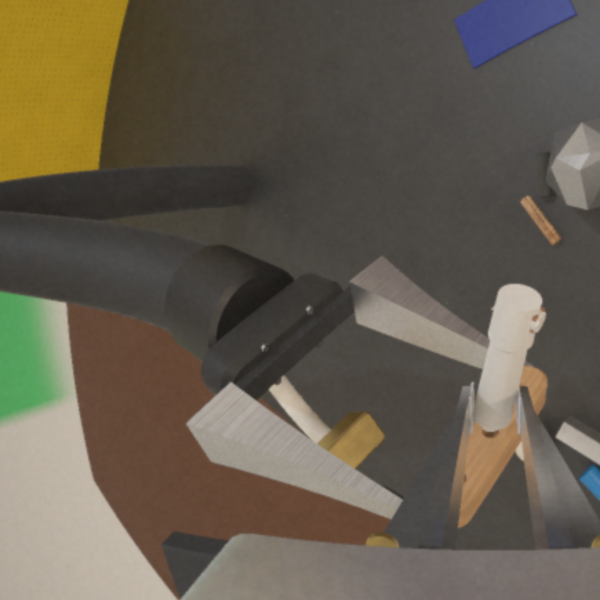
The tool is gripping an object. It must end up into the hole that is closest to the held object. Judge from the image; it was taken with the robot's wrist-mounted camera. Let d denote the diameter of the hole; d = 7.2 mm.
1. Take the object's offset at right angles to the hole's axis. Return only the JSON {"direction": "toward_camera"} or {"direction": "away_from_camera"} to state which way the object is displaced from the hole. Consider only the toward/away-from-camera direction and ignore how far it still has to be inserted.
{"direction": "toward_camera"}
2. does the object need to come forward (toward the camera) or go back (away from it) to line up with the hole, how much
back, 6 mm
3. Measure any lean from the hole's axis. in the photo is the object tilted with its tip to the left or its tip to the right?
left
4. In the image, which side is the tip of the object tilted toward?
Left
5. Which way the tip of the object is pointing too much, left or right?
It points too much to the left.
